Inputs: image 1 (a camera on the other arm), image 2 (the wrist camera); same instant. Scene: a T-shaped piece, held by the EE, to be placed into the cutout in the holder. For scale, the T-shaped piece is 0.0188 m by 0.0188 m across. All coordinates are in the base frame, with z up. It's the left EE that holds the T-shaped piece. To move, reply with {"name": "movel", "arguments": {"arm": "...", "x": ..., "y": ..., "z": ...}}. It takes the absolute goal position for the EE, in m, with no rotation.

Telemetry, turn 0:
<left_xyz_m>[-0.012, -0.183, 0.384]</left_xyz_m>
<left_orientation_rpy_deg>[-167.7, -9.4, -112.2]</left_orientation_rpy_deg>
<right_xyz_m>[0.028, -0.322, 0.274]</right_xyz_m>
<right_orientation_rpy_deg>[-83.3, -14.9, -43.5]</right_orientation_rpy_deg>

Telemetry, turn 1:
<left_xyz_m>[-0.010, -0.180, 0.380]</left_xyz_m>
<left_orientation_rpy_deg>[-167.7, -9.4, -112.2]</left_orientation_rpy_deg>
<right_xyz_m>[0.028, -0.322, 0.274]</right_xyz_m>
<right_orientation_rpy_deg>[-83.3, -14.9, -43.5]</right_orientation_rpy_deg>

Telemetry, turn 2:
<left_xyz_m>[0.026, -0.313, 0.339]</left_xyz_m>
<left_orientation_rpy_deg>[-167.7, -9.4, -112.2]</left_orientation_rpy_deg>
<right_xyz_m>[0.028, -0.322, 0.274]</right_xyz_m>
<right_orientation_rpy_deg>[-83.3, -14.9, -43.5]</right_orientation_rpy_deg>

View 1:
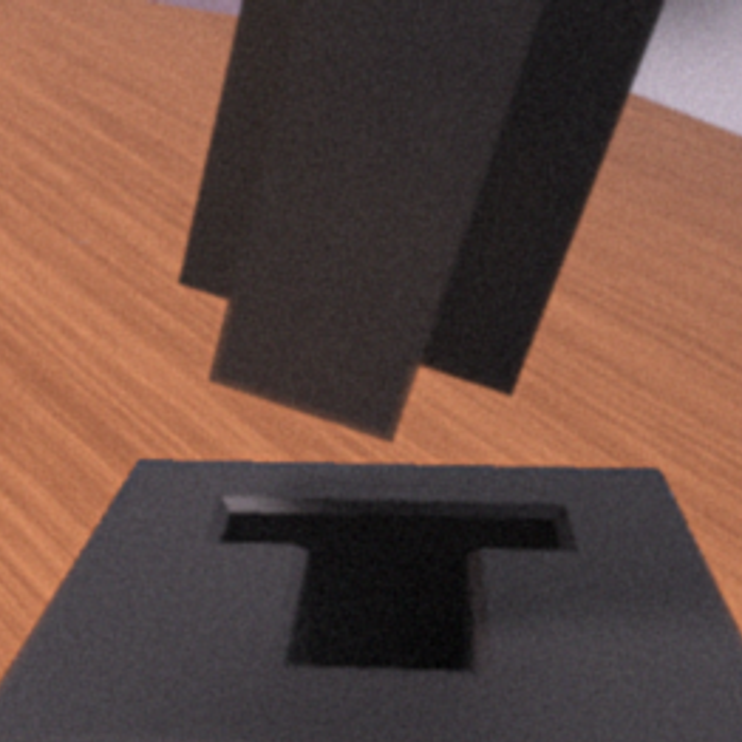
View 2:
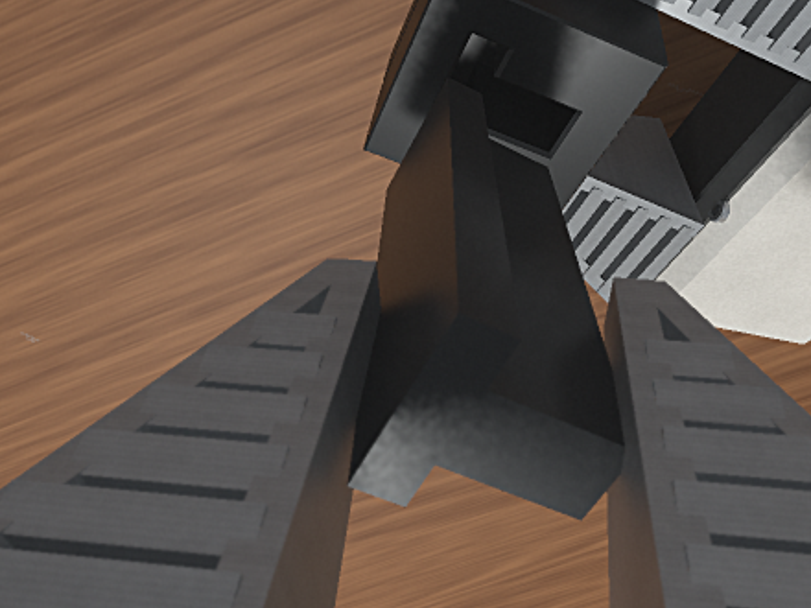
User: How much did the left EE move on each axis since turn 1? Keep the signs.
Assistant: [0.036, -0.133, -0.041]

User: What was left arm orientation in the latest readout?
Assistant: [-167.7, -9.4, -112.2]

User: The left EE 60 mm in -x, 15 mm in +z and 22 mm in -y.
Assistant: {"name": "movel", "arguments": {"arm": "left", "x": -0.034, "y": -0.335, "z": 0.354}}
